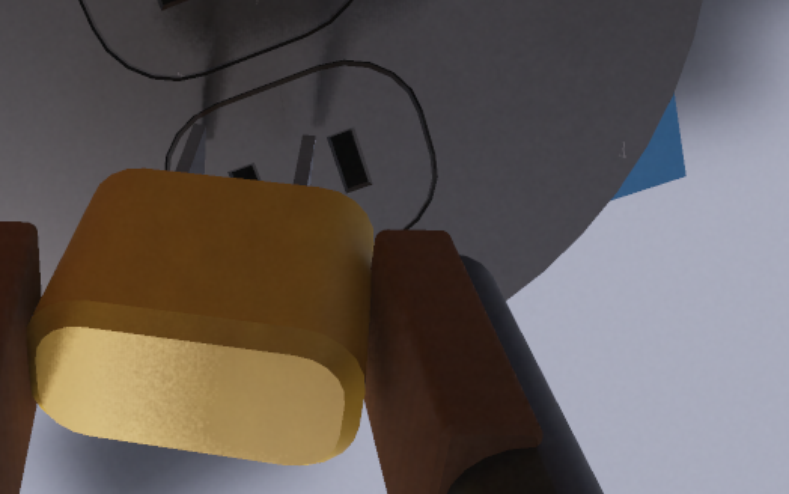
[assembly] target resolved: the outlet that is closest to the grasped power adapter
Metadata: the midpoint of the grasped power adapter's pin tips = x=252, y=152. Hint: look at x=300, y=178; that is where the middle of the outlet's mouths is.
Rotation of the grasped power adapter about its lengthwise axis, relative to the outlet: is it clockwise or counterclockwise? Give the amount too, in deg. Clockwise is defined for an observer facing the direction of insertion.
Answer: 23° clockwise

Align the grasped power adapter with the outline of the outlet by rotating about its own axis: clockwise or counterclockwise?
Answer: counterclockwise

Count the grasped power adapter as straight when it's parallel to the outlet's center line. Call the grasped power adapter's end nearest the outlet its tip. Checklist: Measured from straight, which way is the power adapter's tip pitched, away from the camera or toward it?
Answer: The tip is pitched 2° toward the camera.

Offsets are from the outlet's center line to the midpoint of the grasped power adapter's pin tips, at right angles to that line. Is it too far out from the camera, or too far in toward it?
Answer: Too far in toward the camera, 7 mm.

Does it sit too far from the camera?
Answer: No.

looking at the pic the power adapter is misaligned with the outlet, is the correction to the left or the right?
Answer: to the right

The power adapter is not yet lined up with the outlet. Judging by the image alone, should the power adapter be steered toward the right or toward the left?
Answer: Toward the right

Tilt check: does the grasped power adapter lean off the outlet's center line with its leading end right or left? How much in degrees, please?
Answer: 11° right

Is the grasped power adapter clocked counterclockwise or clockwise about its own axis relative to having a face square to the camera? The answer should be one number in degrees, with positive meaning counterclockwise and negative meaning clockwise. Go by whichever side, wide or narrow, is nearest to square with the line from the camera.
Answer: 10
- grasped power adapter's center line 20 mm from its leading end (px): x=227, y=245
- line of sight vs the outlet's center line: 27°
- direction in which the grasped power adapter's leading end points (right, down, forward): [0.19, -0.58, 0.79]
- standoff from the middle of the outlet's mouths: 4 mm
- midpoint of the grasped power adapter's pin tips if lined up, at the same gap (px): x=303, y=192
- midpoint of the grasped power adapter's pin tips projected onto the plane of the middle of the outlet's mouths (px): x=251, y=138
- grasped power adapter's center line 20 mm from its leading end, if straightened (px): x=265, y=235
